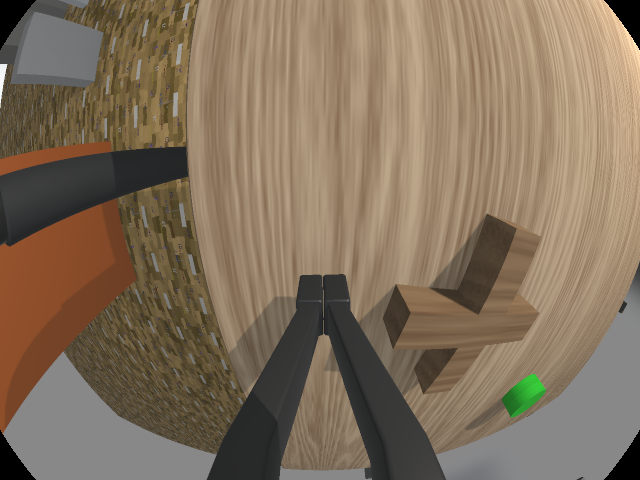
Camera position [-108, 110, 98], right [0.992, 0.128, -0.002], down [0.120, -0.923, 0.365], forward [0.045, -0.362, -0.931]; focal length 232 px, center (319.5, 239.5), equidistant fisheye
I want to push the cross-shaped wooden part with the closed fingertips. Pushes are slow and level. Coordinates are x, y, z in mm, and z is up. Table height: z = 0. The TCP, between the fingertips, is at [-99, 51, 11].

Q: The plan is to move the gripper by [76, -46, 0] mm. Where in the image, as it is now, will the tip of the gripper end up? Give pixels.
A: [431, 356]

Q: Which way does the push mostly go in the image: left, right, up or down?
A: right

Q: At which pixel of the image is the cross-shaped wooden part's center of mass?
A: [472, 318]

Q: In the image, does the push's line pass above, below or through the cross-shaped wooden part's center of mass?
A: Below it

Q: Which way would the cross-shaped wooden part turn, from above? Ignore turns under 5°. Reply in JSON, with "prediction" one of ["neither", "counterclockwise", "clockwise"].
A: {"prediction": "counterclockwise"}
